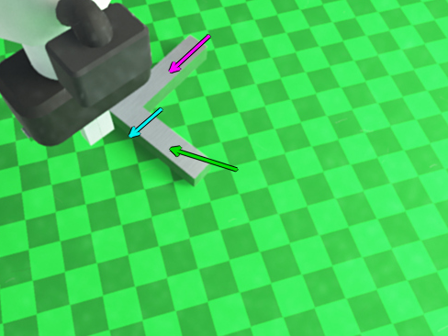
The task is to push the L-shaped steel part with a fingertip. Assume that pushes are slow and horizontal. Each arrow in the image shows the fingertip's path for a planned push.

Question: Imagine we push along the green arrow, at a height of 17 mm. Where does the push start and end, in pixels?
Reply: From (236, 169) to (171, 149)

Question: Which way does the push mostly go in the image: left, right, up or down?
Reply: left

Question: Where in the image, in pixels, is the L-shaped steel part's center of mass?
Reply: (163, 108)

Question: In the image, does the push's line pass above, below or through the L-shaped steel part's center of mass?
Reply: Below it

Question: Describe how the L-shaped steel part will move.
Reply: It slides, and turns clockwise by about 20° (seen from above).
